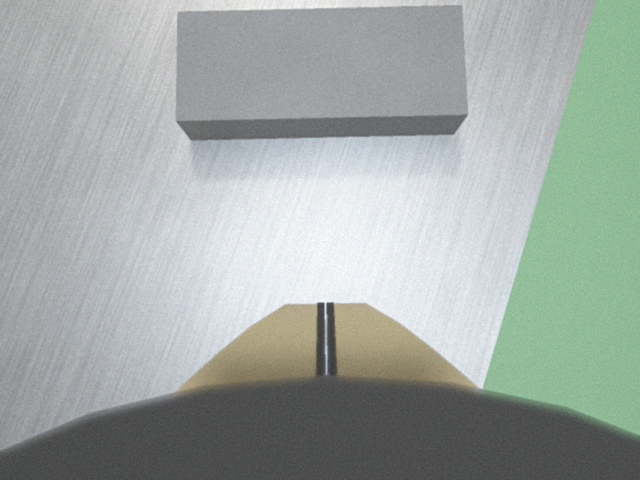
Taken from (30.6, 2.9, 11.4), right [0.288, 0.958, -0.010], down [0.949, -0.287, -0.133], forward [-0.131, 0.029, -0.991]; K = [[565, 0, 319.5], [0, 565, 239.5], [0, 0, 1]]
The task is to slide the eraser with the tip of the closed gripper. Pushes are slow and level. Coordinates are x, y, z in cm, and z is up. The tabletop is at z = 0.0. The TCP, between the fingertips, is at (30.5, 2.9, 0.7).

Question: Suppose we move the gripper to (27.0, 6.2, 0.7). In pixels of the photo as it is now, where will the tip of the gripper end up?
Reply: (434, 89)

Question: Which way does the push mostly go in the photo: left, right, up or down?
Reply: up

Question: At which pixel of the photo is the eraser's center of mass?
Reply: (320, 75)

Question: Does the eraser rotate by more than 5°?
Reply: Yes

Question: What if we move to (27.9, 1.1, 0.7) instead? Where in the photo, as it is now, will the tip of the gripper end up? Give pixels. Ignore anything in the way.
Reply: (196, 206)
